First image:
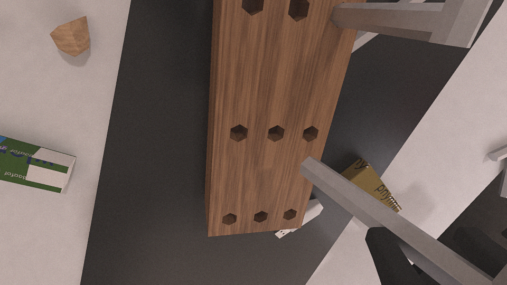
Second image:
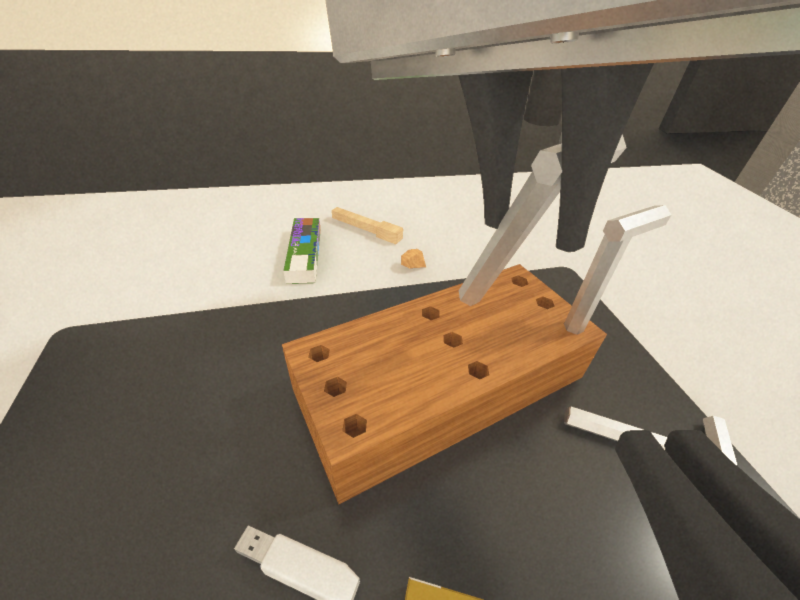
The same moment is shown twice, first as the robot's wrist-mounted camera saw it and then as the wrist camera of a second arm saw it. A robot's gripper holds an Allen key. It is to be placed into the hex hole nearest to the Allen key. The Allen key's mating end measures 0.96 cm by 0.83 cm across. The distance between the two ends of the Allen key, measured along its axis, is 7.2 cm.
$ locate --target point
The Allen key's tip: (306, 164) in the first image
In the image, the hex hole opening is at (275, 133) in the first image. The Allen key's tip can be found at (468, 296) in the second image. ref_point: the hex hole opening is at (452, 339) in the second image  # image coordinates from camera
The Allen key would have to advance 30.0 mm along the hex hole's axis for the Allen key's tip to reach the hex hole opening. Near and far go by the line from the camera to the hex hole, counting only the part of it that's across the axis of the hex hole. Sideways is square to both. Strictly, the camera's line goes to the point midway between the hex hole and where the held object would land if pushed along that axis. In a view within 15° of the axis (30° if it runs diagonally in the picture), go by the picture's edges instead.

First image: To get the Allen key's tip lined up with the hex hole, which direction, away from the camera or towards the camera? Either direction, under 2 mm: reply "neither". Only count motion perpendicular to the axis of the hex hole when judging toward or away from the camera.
Towards

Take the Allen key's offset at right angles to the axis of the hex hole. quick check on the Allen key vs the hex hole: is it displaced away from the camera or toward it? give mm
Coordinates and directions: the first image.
away from the camera, 3 mm

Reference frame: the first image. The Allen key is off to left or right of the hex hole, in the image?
Right

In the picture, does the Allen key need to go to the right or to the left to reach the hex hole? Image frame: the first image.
It needs to go to the left.

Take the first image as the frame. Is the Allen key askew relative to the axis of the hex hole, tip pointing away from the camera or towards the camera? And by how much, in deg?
Towards, 12 degrees

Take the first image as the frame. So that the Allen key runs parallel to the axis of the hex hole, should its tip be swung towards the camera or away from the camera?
Away

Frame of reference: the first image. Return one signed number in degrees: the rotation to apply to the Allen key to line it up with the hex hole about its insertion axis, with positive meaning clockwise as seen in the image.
7

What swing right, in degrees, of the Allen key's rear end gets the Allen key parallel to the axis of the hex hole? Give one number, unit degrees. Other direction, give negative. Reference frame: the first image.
-15

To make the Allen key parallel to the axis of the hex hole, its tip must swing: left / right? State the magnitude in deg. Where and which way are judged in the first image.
Right, 15 degrees
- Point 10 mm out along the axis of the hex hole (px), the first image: (282, 142)
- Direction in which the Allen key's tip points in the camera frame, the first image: [-0.53, -0.43, 0.73]
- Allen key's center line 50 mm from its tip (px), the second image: (526, 210)
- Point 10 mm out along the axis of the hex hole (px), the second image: (455, 324)
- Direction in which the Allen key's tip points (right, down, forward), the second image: [-0.20, 0.51, 0.83]
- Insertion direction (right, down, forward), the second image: [-0.04, 0.74, 0.67]
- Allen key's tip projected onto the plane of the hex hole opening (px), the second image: (458, 345)
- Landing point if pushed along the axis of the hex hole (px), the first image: (283, 133)
